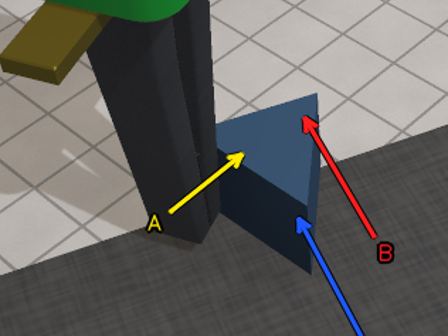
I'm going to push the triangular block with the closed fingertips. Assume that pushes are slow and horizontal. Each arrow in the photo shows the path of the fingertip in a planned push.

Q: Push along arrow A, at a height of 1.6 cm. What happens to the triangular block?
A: It slides, and turns clockwise by about 50° (seen from above).
